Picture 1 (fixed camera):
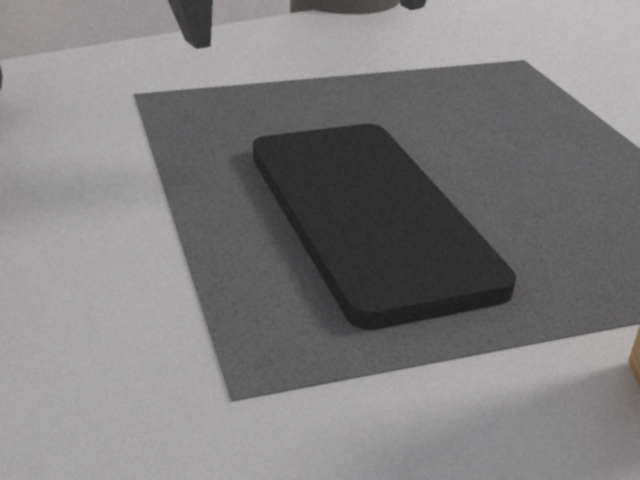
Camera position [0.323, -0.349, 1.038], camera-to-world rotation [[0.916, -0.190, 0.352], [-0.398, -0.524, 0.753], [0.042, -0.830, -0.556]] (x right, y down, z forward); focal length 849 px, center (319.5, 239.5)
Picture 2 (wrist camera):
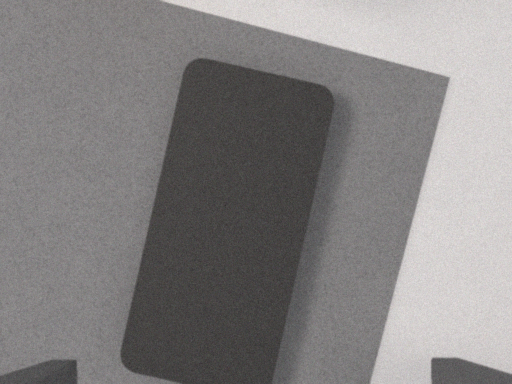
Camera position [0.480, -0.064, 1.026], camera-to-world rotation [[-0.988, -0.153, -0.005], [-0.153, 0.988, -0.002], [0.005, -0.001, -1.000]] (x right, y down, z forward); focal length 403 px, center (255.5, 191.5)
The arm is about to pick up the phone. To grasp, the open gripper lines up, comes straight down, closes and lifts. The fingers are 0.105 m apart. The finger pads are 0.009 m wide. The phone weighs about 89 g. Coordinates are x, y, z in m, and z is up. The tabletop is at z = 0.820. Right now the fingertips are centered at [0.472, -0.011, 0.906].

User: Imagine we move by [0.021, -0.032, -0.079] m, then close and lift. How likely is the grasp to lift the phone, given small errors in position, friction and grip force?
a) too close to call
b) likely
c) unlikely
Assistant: a
